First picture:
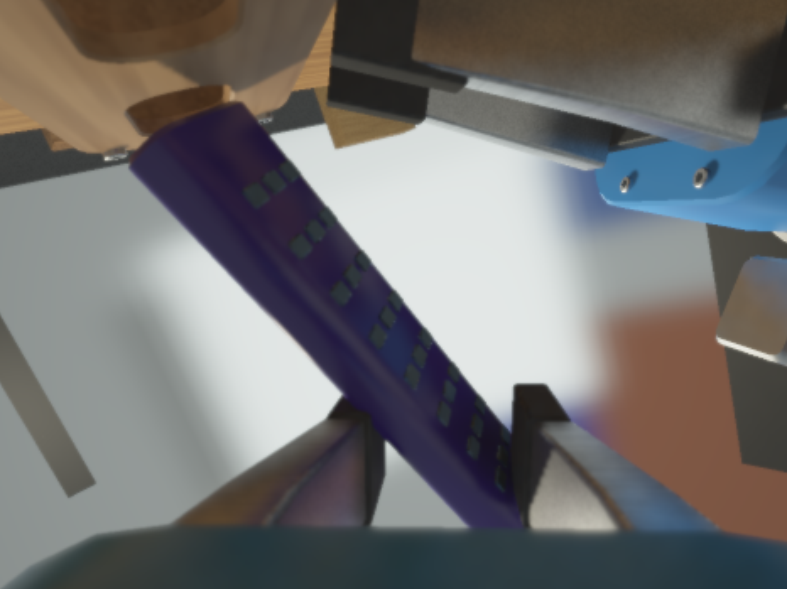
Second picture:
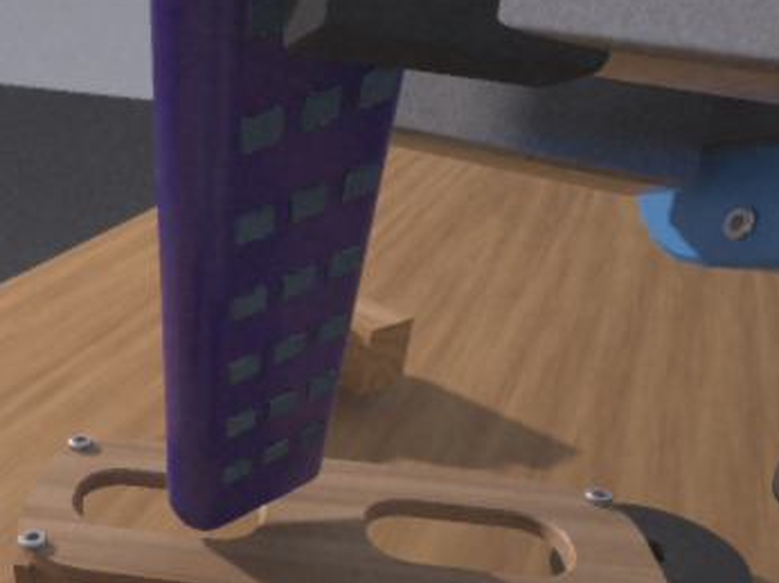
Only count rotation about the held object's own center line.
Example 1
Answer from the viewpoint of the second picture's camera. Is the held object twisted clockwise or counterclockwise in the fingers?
Counterclockwise
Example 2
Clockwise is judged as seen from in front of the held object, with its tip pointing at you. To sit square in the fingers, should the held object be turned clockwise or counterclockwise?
Counterclockwise
